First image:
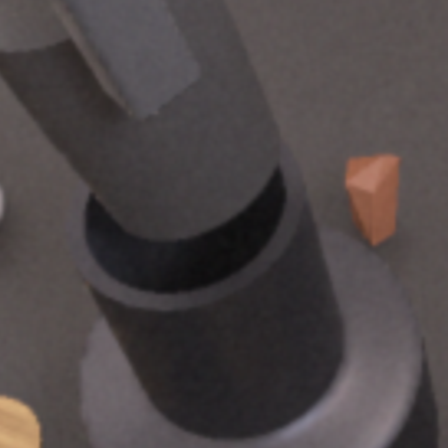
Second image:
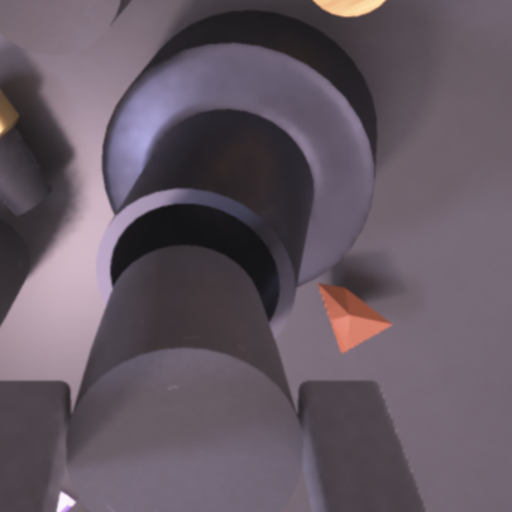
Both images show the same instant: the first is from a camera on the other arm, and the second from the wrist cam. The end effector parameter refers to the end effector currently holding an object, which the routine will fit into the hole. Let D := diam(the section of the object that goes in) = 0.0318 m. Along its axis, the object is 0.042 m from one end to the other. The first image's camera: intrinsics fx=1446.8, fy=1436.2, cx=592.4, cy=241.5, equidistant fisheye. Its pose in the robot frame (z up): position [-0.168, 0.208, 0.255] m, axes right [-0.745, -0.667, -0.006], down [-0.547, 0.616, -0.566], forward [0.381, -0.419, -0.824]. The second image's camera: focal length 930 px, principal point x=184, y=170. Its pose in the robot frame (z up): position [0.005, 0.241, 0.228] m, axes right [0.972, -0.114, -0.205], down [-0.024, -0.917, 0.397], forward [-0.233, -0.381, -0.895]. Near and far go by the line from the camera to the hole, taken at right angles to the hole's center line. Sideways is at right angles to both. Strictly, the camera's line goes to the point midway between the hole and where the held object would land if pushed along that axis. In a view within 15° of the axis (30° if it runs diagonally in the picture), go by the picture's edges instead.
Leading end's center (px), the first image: x=194, y=167
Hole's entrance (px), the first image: x=183, y=205
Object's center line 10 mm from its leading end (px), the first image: x=167, y=123
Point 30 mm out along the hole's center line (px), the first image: x=134, y=79
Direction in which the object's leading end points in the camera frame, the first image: [0.21, 0.62, 0.75]
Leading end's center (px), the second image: x=184, y=317
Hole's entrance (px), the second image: x=193, y=281
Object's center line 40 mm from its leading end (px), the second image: x=184, y=446
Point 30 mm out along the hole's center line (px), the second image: x=156, y=376
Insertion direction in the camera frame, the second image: [0.20, -0.40, 0.89]
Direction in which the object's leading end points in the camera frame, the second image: [0.00, -0.31, 0.95]
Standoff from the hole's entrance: 7 mm
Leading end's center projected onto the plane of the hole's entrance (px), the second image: x=191, y=298
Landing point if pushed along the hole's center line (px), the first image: x=203, y=193

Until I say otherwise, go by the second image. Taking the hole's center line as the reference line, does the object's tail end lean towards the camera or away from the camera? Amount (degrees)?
Towards, 9°

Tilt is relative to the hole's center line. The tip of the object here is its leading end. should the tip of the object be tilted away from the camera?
no

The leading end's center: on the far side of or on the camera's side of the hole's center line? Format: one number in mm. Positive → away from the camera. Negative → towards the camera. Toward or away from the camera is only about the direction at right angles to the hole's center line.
4

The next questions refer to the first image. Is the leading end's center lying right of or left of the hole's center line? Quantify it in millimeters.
Right, 4 mm

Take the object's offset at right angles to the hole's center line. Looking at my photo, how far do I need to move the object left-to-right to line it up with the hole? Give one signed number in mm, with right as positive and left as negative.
-4 mm

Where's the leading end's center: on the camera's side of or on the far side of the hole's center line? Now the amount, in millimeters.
Far side, 1 mm

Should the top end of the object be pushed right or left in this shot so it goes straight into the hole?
Right.

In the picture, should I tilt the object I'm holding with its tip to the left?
Yes
